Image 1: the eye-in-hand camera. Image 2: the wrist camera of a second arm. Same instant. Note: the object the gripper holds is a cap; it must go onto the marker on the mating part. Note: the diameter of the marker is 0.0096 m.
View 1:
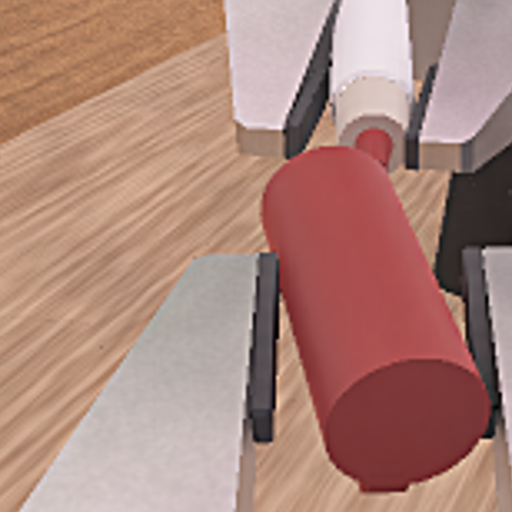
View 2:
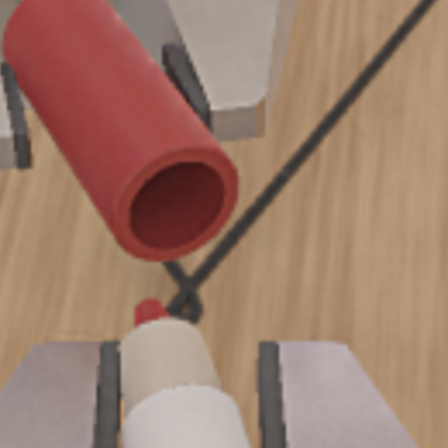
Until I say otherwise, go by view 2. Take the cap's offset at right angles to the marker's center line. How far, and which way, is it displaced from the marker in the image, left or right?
5.7 mm right
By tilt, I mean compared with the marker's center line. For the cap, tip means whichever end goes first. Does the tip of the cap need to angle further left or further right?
Further left
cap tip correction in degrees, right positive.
-12
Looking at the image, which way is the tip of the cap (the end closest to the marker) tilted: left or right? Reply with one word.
right
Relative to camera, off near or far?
Near
